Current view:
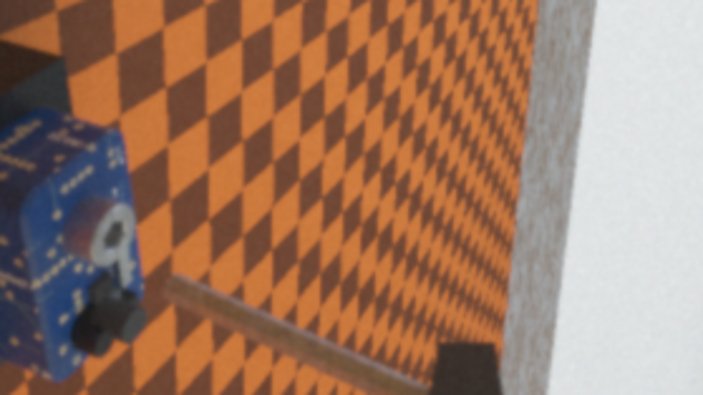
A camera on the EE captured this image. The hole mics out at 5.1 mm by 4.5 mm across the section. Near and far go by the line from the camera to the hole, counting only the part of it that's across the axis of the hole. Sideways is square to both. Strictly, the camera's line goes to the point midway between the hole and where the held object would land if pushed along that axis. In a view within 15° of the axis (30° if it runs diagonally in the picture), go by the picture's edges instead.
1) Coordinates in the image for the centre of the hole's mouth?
x=115, y=235
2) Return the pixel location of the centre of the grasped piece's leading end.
x=169, y=285
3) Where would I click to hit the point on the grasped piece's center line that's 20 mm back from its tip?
x=276, y=334
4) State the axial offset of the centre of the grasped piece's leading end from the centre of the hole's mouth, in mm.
9.5 mm
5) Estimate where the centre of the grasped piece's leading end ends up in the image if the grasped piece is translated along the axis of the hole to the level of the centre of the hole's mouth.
x=121, y=267
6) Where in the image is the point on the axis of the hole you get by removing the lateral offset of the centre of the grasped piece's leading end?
x=164, y=252
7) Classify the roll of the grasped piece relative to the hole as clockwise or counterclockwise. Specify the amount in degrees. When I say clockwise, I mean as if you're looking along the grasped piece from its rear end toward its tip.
Hard to tell from this view: probably between 12 degrees clockwise and 26 degrees counterclockwise. A closer look or another angle would help.
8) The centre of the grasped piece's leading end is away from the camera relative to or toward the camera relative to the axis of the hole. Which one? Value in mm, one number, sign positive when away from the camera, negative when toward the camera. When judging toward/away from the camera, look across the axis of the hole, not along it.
5.6
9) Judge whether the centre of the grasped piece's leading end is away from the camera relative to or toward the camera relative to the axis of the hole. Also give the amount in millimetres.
Away, 5.6 mm
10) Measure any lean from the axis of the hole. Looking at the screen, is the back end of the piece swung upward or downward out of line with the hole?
downward
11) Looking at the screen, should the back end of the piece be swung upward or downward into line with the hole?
upward
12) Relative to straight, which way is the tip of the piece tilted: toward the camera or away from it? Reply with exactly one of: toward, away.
toward
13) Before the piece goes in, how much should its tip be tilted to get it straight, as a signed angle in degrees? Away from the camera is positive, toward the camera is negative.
+4°
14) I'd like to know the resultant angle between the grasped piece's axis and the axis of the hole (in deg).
6 degrees
